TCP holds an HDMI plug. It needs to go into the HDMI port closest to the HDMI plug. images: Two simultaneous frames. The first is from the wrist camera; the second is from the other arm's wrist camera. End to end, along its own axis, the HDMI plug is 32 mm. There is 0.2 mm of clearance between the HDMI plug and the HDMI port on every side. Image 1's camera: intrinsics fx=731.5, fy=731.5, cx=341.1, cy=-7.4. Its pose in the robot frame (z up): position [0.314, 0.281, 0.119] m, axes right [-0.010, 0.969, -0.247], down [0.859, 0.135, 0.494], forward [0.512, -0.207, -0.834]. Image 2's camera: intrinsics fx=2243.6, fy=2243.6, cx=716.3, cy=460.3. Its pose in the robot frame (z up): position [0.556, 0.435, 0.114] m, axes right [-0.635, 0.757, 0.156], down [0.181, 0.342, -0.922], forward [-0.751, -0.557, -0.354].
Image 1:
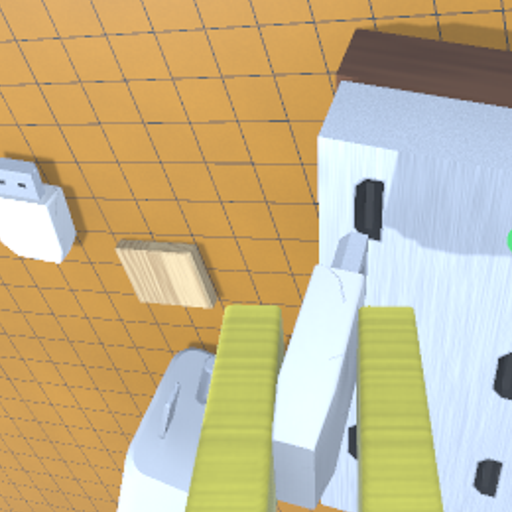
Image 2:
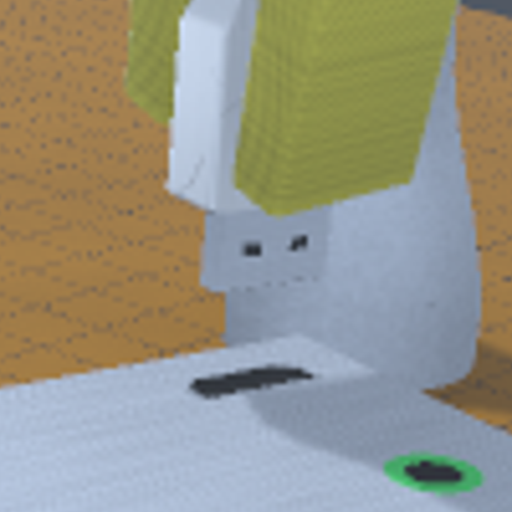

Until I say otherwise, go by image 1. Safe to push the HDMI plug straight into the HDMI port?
Yes. It's lined up and straight, so slide it straight in.
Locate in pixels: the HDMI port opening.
[368, 209]
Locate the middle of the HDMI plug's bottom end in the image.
[353, 261]
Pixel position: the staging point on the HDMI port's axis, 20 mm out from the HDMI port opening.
[339, 309]
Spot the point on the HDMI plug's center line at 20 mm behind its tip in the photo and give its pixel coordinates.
[320, 379]
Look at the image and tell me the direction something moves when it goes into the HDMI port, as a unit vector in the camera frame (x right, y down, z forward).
[0.25, -0.49, 0.83]
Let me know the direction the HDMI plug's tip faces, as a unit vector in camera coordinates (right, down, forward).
[0.24, -0.50, 0.84]
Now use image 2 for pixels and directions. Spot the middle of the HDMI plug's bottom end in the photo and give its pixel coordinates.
[257, 279]
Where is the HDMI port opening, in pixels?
[248, 380]
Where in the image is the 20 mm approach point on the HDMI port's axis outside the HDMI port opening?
[264, 195]
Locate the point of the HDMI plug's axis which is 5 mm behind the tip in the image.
[262, 233]
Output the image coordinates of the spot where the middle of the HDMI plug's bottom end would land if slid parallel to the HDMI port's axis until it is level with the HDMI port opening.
[248, 380]
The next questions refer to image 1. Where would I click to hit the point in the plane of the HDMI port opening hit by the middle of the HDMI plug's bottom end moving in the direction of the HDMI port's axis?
[368, 209]
